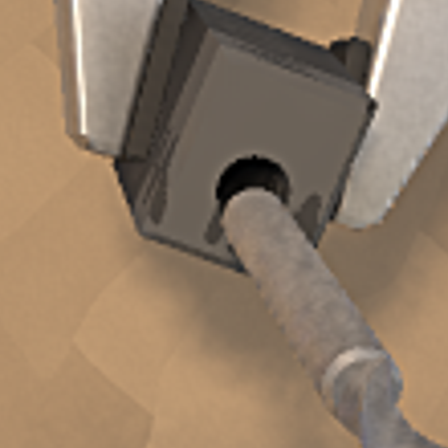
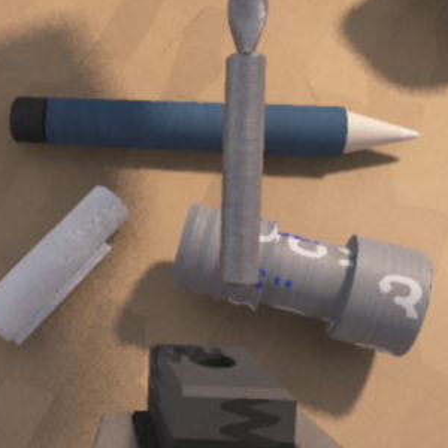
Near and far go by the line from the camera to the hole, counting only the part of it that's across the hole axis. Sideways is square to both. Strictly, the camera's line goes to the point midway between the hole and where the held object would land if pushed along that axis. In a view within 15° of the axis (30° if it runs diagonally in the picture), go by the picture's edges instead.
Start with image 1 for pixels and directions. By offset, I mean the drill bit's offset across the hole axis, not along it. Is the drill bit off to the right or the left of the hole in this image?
The left

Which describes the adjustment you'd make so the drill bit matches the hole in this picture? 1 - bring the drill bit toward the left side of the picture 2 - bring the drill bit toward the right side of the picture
2

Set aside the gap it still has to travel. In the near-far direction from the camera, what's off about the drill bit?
It's too near the camera.
